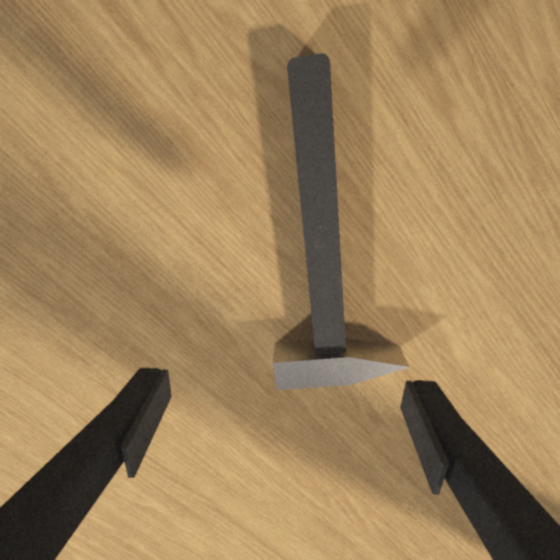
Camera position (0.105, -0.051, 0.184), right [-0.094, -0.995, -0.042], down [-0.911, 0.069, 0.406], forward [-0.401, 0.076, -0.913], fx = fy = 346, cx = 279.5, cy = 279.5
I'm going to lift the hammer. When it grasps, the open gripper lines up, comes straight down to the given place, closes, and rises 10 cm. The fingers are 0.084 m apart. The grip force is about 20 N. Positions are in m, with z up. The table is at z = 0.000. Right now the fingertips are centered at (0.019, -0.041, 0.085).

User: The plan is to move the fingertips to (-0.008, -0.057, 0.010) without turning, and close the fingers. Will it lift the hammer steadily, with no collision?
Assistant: Yes.

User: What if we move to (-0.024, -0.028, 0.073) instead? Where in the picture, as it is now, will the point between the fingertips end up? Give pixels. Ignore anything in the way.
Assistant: (266, 447)

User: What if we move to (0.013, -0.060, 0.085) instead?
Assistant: (339, 400)

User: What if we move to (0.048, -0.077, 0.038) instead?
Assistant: (364, 261)

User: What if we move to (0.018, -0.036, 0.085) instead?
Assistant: (272, 391)

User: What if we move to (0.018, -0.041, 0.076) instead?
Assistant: (286, 374)

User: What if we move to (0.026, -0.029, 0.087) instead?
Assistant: (251, 378)

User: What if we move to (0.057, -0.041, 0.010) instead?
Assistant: (283, 230)
